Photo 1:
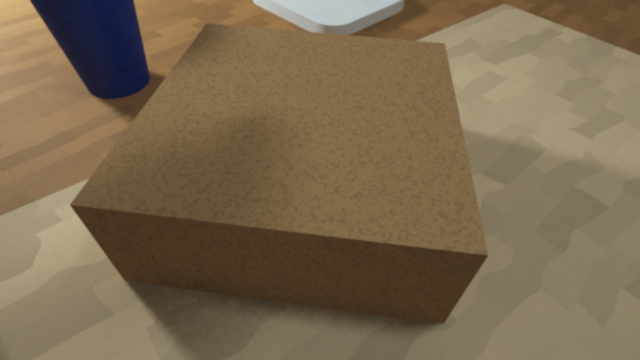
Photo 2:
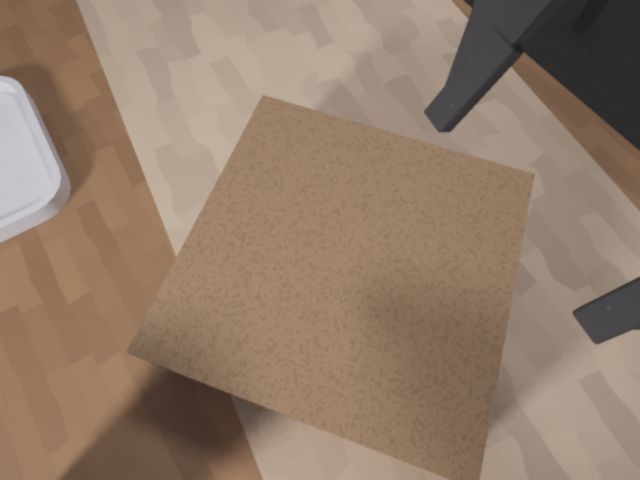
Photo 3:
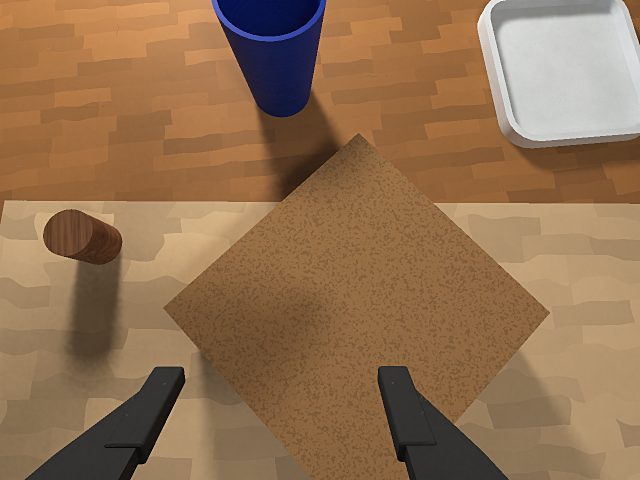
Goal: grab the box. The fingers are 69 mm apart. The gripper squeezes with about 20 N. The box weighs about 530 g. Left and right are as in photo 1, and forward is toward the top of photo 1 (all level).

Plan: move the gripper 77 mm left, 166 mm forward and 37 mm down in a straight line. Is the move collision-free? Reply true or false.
true
